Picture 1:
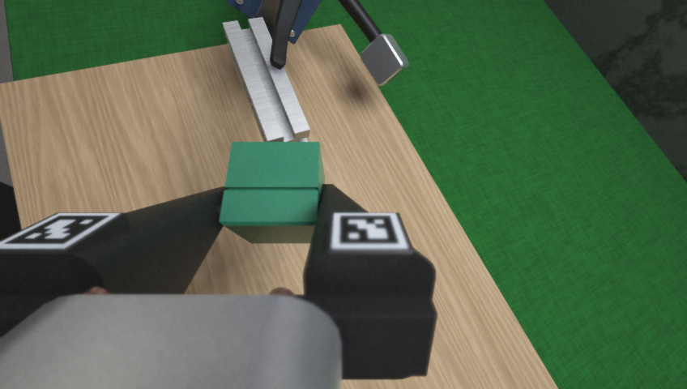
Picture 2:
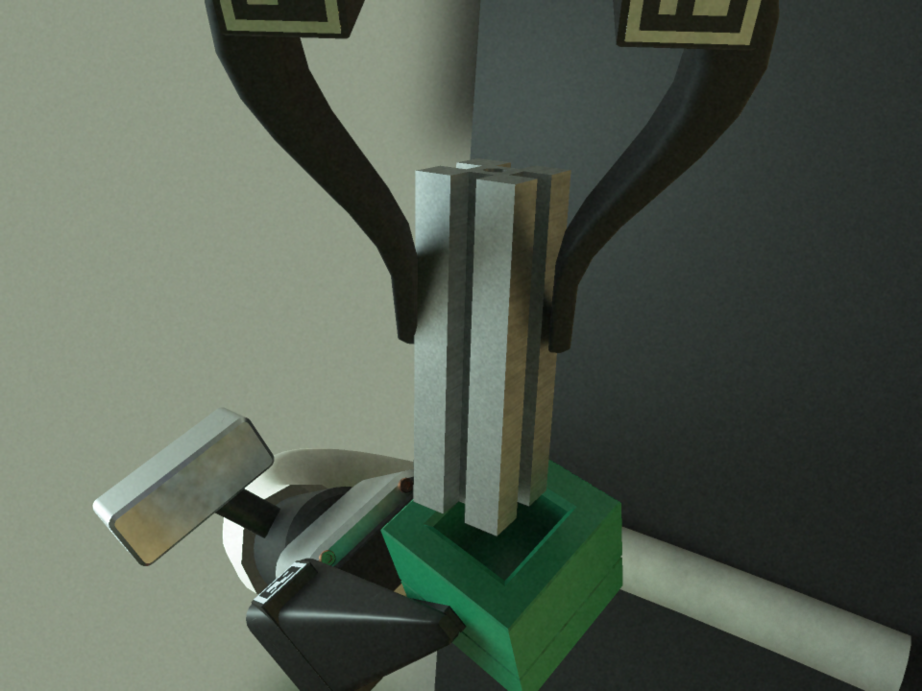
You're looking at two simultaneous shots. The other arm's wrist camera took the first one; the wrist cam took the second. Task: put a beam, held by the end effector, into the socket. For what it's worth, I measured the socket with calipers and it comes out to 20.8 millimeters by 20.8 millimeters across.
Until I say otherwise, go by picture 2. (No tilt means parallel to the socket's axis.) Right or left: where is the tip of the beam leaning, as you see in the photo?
left

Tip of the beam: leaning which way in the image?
Left

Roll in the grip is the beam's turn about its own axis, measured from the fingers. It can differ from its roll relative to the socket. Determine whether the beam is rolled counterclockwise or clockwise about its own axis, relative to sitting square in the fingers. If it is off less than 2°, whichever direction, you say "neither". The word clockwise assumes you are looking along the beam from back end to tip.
Clockwise

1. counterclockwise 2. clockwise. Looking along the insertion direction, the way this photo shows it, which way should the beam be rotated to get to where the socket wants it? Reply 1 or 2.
2

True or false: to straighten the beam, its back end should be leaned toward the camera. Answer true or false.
true

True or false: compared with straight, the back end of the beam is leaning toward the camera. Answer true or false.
false

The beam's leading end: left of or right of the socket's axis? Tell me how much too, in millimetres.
Left, 2.9 mm
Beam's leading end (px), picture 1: (289, 145)
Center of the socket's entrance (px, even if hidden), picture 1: (284, 161)
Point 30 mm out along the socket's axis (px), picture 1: (288, 110)
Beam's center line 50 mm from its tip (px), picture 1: (255, 62)
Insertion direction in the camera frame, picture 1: [0.00, 0.93, -0.36]
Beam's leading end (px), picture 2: (481, 495)
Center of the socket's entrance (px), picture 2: (499, 515)
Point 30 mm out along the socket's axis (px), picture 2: (480, 425)
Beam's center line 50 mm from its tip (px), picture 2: (490, 263)
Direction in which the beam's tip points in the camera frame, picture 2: [-0.03, 0.93, 0.36]
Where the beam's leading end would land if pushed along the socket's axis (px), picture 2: (485, 517)
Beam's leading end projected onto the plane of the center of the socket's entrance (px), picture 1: (288, 159)
